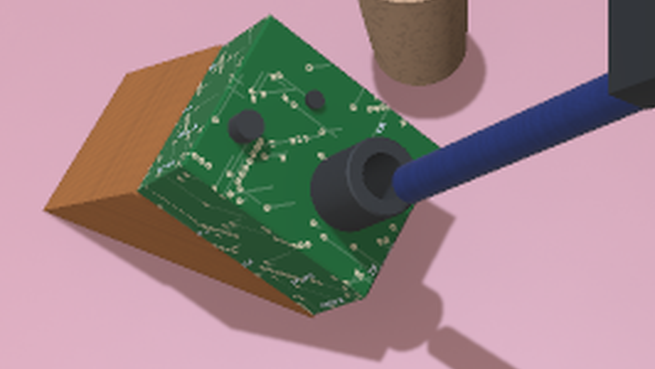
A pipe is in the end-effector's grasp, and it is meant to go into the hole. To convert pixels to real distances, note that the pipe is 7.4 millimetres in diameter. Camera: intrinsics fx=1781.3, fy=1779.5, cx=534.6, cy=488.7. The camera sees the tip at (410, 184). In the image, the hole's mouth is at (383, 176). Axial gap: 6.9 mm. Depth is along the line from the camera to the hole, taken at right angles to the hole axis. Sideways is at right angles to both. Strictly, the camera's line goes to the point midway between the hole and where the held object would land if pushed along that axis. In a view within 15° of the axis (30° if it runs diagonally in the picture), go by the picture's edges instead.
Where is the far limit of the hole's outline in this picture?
(402, 168)
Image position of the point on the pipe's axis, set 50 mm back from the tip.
(557, 120)
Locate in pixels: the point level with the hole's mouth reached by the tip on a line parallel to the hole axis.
(392, 191)
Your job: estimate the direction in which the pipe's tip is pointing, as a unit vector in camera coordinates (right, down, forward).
[-0.54, 0.06, 0.84]
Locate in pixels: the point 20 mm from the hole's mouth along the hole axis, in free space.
(435, 153)
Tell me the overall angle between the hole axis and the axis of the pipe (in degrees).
0.3 deg
